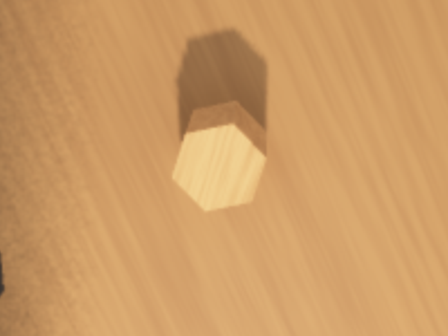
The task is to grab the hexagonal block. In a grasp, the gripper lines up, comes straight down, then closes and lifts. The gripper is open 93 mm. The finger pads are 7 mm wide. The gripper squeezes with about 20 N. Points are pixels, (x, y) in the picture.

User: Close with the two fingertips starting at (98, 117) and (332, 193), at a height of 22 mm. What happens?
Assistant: It's held firmly, and lifts cleanly.
